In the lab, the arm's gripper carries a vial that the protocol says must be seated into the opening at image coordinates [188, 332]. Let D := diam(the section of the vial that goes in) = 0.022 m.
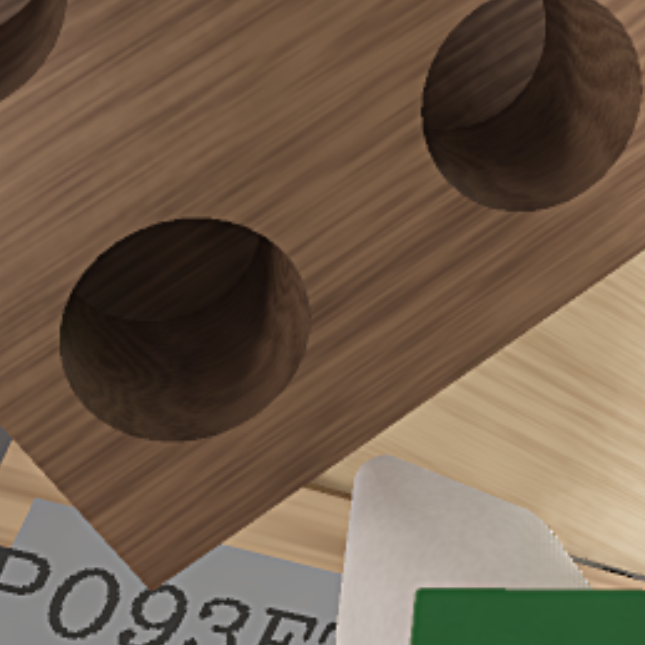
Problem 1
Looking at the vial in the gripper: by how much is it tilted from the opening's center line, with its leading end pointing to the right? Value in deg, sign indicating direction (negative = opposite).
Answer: -3
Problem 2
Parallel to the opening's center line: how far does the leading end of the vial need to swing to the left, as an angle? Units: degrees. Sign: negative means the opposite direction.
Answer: -3
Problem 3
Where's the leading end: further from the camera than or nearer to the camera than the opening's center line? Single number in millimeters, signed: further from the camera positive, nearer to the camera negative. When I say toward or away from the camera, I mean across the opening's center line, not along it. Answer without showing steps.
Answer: 18
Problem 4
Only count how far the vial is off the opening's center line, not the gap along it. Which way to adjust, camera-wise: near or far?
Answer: Near.
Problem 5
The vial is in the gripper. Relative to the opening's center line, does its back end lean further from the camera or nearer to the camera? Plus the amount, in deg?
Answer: further, 6°
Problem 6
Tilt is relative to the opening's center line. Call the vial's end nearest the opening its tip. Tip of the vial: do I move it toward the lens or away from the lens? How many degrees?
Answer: Away from the lens, 6°
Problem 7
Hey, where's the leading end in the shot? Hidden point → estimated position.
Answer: (379, 477)
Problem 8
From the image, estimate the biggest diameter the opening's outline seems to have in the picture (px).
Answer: 255 px
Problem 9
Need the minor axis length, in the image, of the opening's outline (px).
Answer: 218 px
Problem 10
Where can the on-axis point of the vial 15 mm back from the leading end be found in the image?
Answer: (433, 570)
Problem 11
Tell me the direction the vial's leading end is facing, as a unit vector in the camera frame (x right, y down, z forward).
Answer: [-0.43, -0.36, 0.83]
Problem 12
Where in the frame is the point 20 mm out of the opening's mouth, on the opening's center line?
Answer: (217, 429)
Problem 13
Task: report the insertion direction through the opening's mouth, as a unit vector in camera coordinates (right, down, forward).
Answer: [-0.35, -0.30, 0.89]
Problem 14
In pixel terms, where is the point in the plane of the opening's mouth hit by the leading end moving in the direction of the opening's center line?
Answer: (353, 423)
